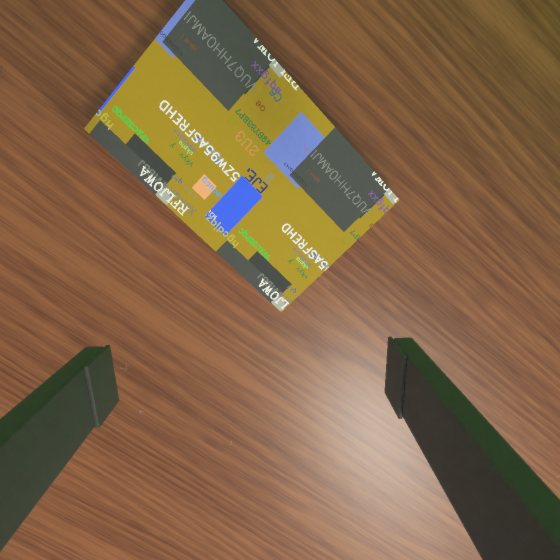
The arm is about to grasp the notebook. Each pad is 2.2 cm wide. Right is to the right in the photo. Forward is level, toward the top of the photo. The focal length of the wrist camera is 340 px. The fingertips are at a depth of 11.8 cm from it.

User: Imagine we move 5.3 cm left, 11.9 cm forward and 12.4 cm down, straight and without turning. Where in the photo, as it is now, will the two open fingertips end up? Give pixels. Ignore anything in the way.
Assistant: (94, 89) and (250, 85)

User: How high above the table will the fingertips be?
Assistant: -1.5 cm

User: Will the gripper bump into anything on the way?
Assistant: Yes.
